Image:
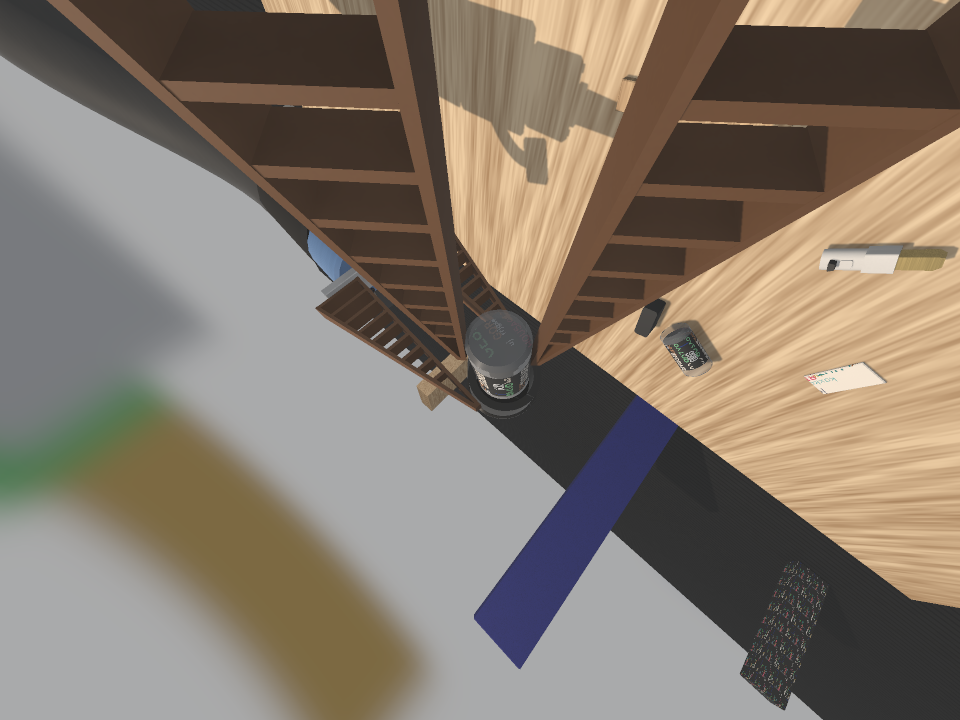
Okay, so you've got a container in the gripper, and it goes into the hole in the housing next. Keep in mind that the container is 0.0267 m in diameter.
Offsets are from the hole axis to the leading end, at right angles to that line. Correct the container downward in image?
No
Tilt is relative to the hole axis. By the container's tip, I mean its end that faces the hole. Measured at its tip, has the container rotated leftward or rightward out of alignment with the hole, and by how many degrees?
Rightward, 6°
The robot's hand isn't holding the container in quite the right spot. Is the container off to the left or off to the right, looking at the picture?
It's off to the left.
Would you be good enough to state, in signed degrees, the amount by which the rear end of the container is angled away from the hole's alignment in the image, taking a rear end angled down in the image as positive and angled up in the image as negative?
-2°
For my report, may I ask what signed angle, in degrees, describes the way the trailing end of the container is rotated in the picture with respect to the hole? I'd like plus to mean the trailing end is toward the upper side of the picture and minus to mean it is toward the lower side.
+2°
